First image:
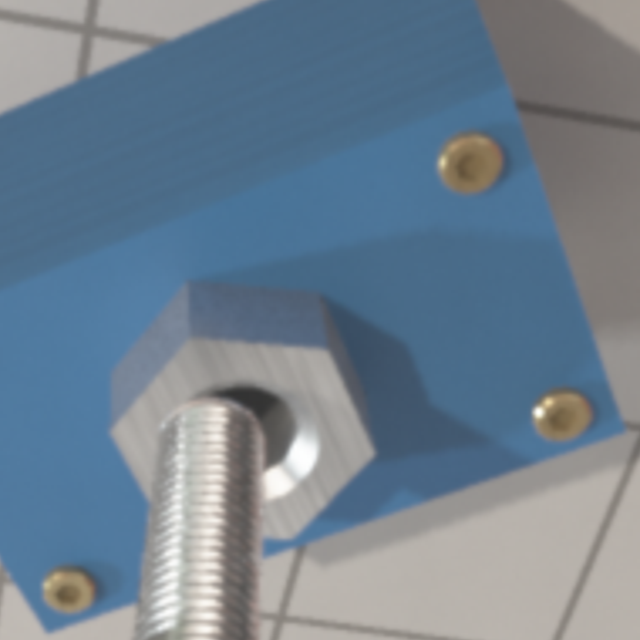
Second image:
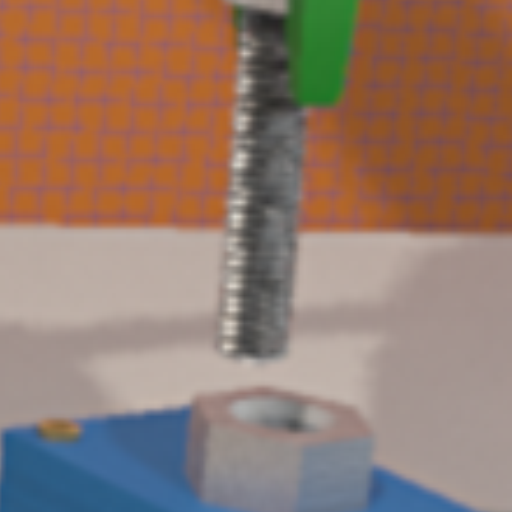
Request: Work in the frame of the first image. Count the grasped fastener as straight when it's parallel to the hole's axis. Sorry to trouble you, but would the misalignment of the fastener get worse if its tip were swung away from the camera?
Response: Yes

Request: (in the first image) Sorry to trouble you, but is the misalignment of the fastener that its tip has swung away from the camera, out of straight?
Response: Yes

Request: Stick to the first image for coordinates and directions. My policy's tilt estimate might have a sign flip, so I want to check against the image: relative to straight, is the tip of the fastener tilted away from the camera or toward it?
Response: The tip is tilted away from the camera.

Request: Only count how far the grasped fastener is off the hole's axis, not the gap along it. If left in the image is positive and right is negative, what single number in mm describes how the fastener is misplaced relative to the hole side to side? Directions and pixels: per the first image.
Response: +3.0 mm

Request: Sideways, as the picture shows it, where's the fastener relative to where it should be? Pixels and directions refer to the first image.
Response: Too far left

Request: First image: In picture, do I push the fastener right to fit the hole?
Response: Yes

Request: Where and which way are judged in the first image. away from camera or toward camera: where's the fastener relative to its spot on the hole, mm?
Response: toward camera, 6.9 mm

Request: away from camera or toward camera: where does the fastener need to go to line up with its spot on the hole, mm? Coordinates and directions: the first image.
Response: away from camera, 6.9 mm

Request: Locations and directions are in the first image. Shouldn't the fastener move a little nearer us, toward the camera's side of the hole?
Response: No

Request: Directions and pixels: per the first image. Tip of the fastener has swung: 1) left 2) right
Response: 2

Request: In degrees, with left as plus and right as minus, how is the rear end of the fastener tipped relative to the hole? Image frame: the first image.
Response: +4°
